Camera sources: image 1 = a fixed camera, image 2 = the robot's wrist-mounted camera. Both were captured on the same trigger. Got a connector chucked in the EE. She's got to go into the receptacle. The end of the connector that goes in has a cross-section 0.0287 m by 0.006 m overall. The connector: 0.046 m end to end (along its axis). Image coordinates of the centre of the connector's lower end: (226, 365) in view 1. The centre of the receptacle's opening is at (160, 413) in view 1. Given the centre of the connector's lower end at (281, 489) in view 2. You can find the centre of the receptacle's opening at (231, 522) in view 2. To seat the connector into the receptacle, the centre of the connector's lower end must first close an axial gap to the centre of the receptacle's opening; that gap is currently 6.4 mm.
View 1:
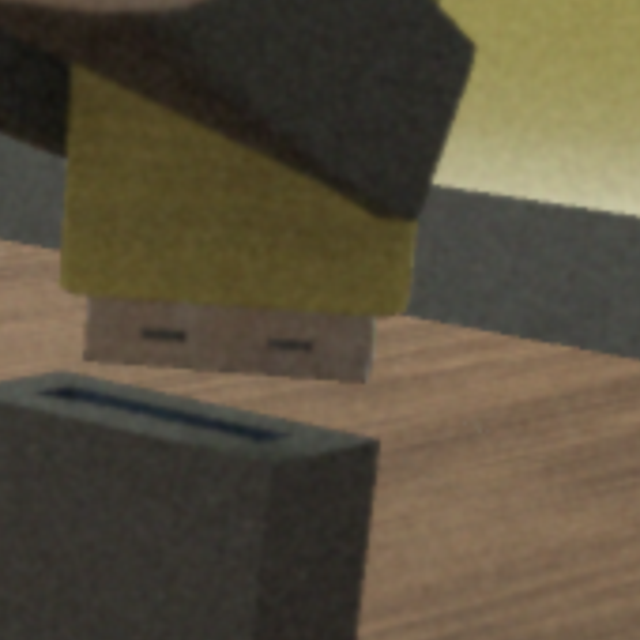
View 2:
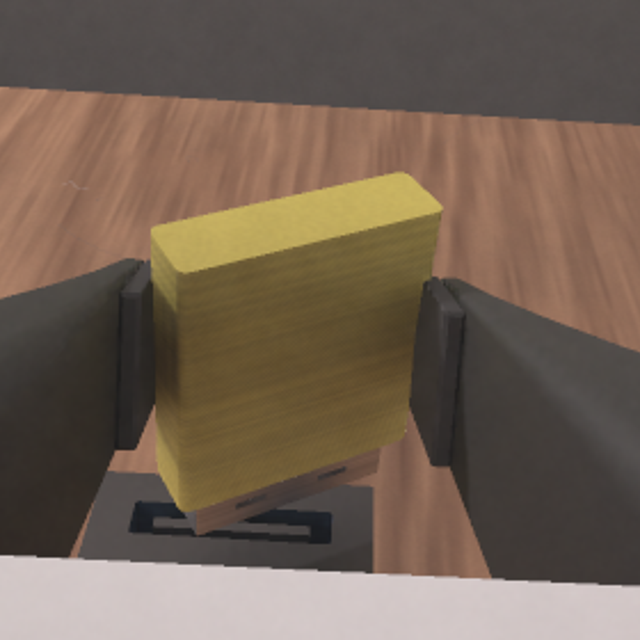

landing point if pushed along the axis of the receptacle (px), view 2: (280, 521)

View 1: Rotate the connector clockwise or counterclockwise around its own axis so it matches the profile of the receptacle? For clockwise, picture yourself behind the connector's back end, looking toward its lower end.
clockwise
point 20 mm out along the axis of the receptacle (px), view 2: (231, 415)
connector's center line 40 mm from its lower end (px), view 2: (298, 263)
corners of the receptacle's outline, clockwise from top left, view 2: (135, 500), (332, 512), (331, 544), (127, 532)
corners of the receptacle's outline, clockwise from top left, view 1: (32, 392), (70, 385), (295, 435), (257, 443)

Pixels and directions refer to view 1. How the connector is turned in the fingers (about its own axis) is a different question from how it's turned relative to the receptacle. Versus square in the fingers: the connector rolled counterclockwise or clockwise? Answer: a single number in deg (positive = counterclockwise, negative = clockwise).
+28
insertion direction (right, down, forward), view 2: [-0.04, 0.84, 0.54]

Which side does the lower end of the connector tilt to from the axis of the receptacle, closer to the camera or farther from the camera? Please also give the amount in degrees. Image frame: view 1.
farther, 5 deg

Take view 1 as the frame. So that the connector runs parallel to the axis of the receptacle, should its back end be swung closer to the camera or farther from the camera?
farther
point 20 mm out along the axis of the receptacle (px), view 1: (179, 225)

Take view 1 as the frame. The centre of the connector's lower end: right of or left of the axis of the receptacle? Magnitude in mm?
right, 6.2 mm

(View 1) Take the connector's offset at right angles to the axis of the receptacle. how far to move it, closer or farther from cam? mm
farther, 3.6 mm

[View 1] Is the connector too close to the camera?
Yes.

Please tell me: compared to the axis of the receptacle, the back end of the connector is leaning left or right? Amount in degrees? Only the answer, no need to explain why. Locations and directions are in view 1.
left, 1 deg

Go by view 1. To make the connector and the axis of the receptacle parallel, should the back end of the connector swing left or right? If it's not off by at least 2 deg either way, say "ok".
ok
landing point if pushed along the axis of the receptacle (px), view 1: (220, 425)
